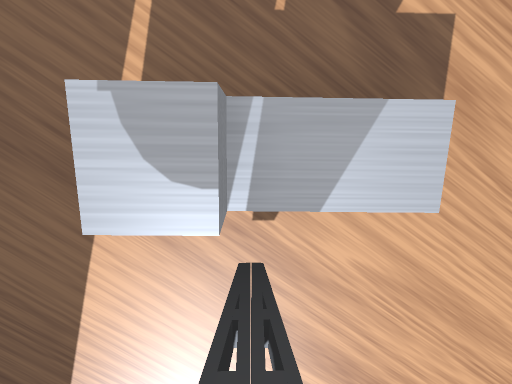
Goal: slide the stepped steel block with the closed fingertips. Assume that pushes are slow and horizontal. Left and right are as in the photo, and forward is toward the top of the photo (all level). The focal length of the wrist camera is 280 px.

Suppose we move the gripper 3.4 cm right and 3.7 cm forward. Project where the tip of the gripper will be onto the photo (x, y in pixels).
(356, 164)

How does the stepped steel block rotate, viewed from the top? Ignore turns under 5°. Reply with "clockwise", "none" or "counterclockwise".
counterclockwise
